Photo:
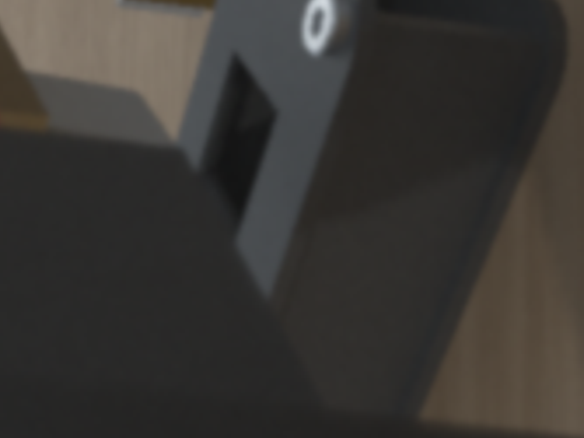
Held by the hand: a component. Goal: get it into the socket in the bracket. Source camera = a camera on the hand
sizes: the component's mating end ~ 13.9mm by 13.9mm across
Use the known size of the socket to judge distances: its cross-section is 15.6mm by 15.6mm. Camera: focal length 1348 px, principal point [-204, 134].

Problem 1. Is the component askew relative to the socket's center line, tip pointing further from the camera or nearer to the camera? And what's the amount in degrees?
further, 6 deg

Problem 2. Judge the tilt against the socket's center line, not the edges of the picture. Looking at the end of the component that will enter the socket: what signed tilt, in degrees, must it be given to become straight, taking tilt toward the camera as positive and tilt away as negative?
6°
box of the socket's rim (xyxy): [199, 56, 275, 235]
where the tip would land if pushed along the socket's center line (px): [260, 189]

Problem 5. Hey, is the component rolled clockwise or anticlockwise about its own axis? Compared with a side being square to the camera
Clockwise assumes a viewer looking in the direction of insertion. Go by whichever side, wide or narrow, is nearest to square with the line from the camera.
clockwise
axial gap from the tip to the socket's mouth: 13.7 mm

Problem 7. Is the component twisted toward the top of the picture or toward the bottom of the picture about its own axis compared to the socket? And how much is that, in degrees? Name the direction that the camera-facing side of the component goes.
0 deg
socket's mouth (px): [234, 144]
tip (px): [140, 175]
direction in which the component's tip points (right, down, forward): [0.97, 0.17, 0.17]

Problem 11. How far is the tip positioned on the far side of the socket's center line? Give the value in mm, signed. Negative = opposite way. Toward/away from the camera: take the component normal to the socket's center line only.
-9.1
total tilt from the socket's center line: 7 deg
